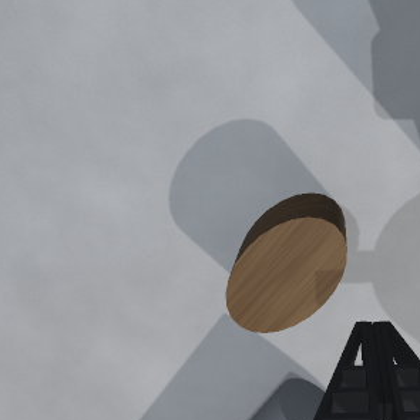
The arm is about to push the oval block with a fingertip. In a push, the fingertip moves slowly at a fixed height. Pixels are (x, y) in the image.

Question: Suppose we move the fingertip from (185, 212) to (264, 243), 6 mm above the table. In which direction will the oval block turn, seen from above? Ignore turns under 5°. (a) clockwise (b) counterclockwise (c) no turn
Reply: c
